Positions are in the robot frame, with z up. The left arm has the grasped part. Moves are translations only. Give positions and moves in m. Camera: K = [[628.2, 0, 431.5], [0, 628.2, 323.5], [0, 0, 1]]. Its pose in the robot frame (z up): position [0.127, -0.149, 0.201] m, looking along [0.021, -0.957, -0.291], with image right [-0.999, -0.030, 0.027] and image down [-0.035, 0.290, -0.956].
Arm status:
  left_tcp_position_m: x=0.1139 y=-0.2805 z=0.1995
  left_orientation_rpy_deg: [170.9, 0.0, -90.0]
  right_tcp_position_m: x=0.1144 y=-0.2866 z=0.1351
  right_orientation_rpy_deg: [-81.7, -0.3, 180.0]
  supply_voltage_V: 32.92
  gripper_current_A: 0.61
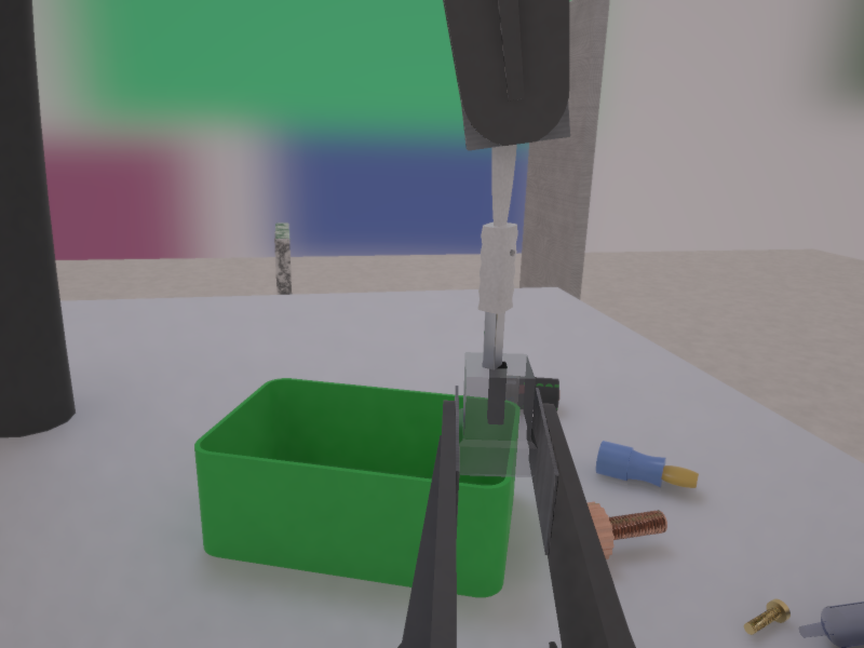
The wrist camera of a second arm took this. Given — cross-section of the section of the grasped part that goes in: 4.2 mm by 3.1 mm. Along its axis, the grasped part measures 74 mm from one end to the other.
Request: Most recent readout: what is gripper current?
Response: 0.61 A
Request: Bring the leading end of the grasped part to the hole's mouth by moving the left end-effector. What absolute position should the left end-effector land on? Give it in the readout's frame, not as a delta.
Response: x=0.1124 y=-0.2820 z=0.1993
